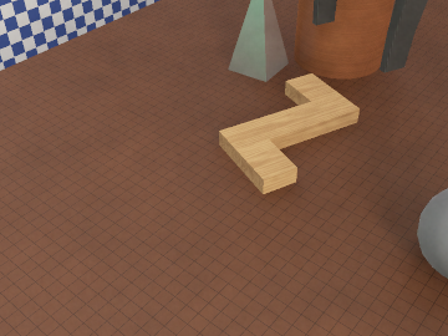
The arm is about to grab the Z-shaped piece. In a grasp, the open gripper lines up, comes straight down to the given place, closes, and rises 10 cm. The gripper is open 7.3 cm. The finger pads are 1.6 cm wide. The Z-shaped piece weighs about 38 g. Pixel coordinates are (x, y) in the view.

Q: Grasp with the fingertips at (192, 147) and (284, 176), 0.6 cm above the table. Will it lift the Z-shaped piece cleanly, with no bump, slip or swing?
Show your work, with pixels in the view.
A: Way in: a finger hits the Z-shaped piece at (292, 163).
Answer: No.
